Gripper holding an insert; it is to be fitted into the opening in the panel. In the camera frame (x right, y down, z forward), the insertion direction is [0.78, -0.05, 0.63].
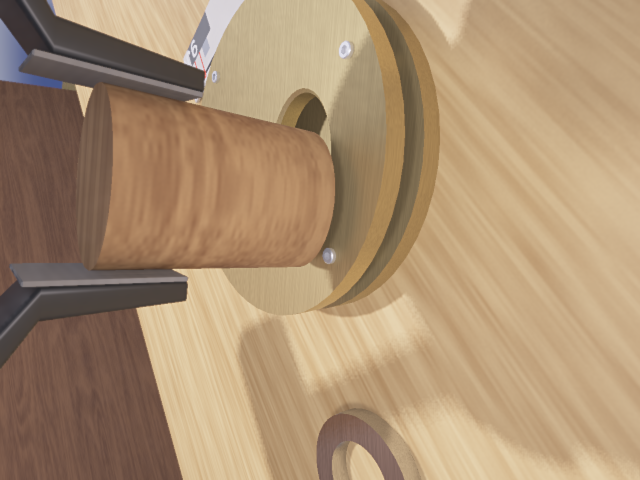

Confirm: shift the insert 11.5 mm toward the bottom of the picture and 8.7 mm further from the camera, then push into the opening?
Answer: No. That move goes the wrong way. Tilt the insert's tail end 5° toward the bottom of the picture, pivoting on its leading end. Turn it 3° clockwise, as seen from its tail end. Move the insert 11.5 mm toward the top of the picture and 8.7 mm further from the camera. Then slide it straight in.
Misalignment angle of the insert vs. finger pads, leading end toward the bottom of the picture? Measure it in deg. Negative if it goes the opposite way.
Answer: 0
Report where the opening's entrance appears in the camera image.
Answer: (298, 158)
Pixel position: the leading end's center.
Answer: (301, 199)
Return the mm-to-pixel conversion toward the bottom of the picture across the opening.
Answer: 3.5
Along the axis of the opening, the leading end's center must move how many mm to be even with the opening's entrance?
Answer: 4.8 mm
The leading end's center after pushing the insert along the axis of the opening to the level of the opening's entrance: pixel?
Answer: (315, 199)
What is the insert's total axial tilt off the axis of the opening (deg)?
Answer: 5°
